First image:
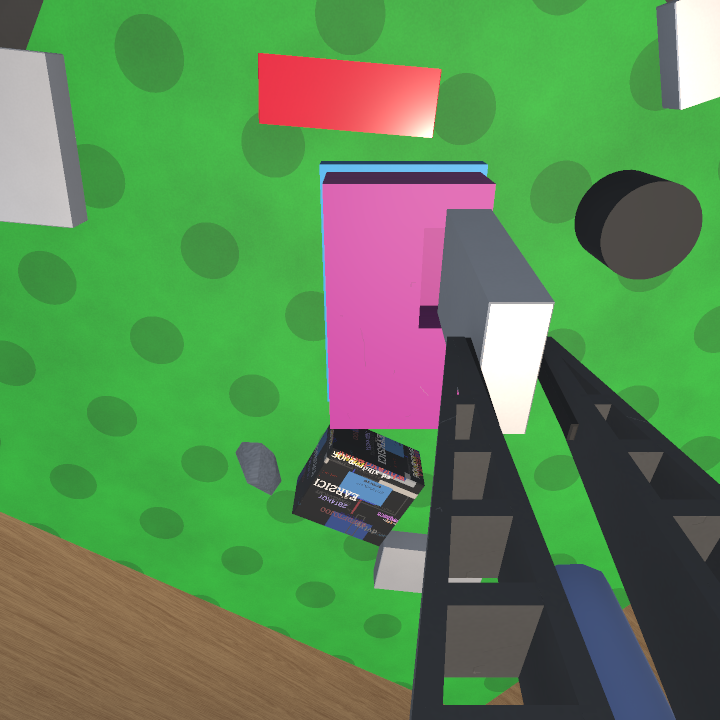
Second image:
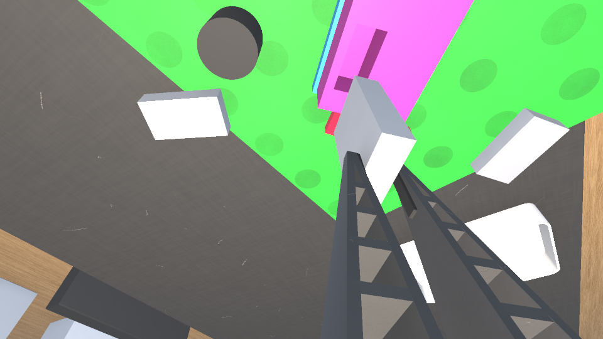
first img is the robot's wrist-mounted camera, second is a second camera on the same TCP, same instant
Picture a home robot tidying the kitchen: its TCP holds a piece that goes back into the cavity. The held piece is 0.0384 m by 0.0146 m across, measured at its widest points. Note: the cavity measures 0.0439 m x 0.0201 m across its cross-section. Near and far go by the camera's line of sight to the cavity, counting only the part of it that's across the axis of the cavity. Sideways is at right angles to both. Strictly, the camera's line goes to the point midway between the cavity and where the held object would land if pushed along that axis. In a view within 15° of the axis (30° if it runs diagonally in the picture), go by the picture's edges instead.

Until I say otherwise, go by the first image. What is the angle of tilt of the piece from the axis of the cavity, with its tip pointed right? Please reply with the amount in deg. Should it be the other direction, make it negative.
2

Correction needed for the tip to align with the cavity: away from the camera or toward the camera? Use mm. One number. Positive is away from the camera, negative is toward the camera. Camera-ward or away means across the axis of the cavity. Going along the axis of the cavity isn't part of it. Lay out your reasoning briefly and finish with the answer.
The first image: tip at (462, 263), cavity at (445, 280)
The second image: tip at (354, 108), cavity at (358, 62)
Let g be the gap along the axis, d the offset away from the first image's camera, and s the offset to the right in the first image
s ≈ 8.6 mm
In the first image it looks -3.1 mm out along the axis: 0.37 g + 0.93 d - 0.05 s = -3.1
In the second image it looks 23.9 mm out along the axis: 0.39 g - 0.9 d - 0.18 s = 23.9
Solving: g = 30.6 mm, d = -15.0 mm
Answer: 15.0

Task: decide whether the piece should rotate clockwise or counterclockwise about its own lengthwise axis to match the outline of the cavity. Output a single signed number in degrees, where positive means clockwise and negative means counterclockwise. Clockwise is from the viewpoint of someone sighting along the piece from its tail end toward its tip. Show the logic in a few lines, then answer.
Across its tip, its midline runs from (442, 263) to (482, 263)
Matched to the cavity, that would run from (442, 263) to (482, 263)
So it's rolled about 0°
Answer: 0

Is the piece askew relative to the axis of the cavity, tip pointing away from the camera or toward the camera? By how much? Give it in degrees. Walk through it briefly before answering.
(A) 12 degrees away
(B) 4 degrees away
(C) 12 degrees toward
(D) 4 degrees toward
Tip at (462, 263)
50 mm back along its center line: (492, 335)
If it were straight, that would be at (495, 321)
The difference has a component of 12.7 px away from the camera
At about 3.29 px/mm, that's 12.7 / 3.29 = 3.9 mm
Its tail end leans asin(3.9 / 50) = 4° that way, so its tip points toward the camera
Answer: D
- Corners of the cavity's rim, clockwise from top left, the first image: (424, 227), (474, 227), (464, 328), (418, 328)
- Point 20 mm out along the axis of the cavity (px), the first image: (452, 298)
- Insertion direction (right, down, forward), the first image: [0.00, -0.47, 0.88]
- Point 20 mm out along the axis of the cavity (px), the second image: (363, 74)
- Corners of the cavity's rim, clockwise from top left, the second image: (356, 23), (387, 31), (360, 95), (333, 89)
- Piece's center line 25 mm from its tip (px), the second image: (361, 127)
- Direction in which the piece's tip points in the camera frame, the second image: [0.01, -0.59, 0.81]
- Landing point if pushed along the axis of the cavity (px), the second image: (349, 86)
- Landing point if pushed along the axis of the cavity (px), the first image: (449, 239)
